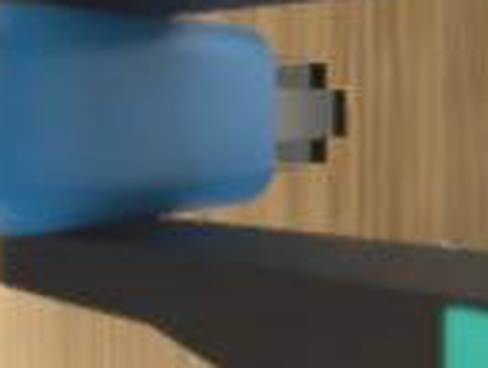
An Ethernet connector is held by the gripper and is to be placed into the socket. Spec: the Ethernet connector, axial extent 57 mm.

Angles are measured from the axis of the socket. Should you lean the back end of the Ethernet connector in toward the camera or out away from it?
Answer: toward
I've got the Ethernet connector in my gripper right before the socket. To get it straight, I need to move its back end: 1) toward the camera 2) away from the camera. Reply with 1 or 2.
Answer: 1
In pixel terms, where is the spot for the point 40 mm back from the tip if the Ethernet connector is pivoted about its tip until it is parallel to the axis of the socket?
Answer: (95, 112)
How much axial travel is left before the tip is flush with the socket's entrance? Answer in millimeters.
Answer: 17.2 mm
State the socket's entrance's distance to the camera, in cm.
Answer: 14.5 cm
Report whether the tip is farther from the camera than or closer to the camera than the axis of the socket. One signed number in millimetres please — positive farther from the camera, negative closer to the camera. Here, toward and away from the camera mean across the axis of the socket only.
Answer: -4.3
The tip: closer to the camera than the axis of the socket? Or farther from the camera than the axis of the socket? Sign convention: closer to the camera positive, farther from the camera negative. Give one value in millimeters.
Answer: +4.3
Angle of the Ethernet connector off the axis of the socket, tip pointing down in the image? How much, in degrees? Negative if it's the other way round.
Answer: -0.6
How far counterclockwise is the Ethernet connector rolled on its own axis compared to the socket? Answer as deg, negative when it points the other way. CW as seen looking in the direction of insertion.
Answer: 0.0
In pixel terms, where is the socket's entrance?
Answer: (293, 113)
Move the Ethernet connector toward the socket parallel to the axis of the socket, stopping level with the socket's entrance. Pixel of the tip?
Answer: (333, 113)
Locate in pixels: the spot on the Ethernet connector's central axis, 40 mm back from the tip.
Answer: (70, 117)
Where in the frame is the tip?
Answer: (278, 113)
